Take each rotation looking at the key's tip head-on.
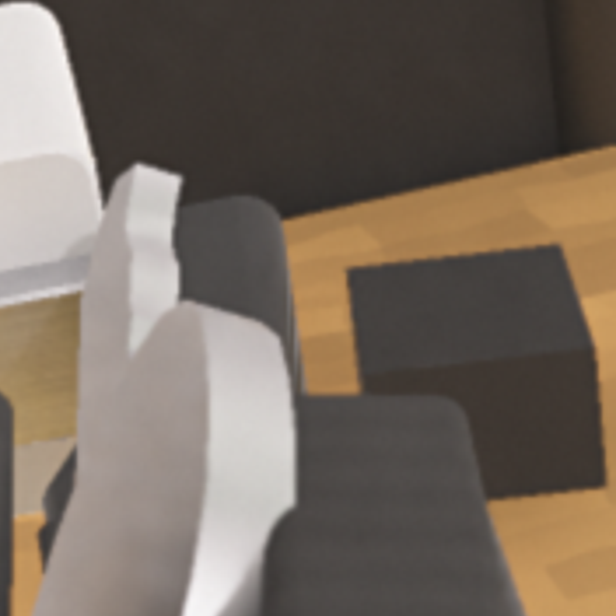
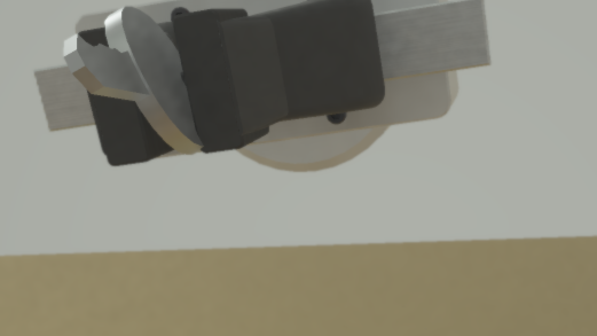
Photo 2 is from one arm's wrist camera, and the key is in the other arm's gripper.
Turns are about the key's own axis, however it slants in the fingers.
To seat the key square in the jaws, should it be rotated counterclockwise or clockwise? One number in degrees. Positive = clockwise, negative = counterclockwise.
+18.7
